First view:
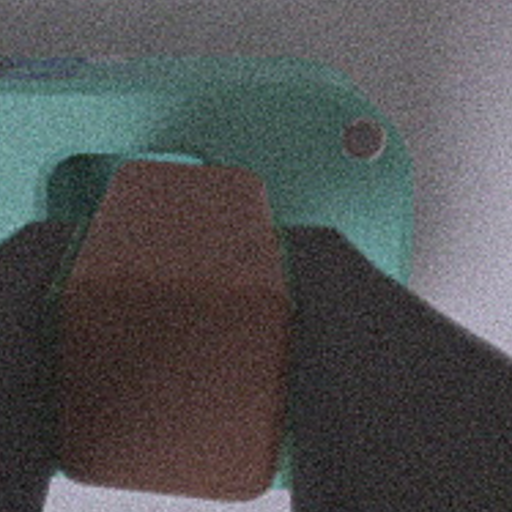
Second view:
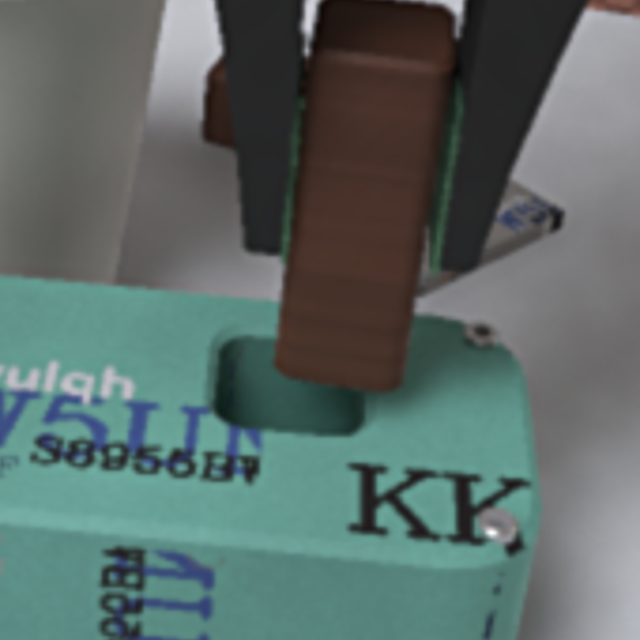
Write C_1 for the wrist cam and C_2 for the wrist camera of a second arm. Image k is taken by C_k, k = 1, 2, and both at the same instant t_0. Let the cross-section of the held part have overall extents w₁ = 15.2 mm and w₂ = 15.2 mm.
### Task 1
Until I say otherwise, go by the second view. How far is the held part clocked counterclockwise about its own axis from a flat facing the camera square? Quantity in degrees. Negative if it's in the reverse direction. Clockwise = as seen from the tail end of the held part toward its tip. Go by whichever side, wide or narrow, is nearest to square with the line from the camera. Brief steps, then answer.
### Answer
Across its tip, its midline runs from x=283, y=341 to x=398, y=358
Square to the camera, that would run from x=283, y=341 to x=398, y=358
So it's rolled about 0°
Final answer: 0

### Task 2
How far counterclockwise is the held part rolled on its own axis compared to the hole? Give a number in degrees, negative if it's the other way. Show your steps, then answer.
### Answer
Across its tip, its midline runs from x=283, y=341 to x=398, y=358
Matched to the hole, that would run from x=283, y=344 to x=398, y=356
So it's rolled about 4° clockwise
Final answer: -4

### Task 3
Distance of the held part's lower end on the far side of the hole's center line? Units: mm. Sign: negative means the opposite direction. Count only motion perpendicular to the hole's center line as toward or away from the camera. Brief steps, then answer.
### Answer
The second view: tip at x=340, y=350, hole at x=290, y=378
The first view: tip at x=182, y=236, hole at x=129, y=239
Let g be the gap along the axis, d the offset away from the second view's camera, and s the offset to the right in the second view
s ≈ 5.5 mm
In the second view it looks 3.9 mm out along the axis: 0.78 g + 0.63 d - 0.01 s = 3.9
In the first view it looks -1.9 mm out along the axis: 0.25 g - 0.94 d - 0.23 s = -1.9
Solving: g = 3.7 mm, d = 1.7 mm
Final answer: 1.7

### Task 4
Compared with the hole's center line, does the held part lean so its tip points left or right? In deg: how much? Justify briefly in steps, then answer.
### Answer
Tip at x=340, y=350
30 mm back along its center line: x=370, y=136
If it were straight, that would be at x=367, y=136
The difference has a component of 2.9 px right
At about 9.18 px/mm, that's 2.9 / 9.18 = 0.3 mm
Its tail end leans asin(0.3 / 30) = 1° that way, so its tip points left
Final answer: 1 degree left

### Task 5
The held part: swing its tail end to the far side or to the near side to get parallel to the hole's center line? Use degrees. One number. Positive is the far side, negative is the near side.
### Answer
0

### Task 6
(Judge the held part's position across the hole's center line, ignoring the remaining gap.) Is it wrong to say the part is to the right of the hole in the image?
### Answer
No

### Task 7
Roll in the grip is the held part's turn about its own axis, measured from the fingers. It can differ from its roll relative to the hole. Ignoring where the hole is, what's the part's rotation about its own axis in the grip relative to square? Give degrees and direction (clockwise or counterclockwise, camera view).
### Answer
4° clockwise

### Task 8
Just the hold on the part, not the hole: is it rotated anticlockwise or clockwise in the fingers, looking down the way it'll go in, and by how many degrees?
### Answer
Clockwise, 4°
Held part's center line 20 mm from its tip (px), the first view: x=177, y=291
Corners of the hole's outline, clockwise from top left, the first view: x=44, y=154, x=217, y=156, x=214, y=324, x=46, y=318
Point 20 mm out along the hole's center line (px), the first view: x=112, y=293
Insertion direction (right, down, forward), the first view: [0.15, -0.22, 0.96]
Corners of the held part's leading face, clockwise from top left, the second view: x=289, y=308, x=401, y=324, x=395, y=395, x=277, y=377
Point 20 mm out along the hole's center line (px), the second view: x=305, y=241
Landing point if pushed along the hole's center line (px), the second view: x=337, y=375
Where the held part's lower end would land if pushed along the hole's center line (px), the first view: x=183, y=227
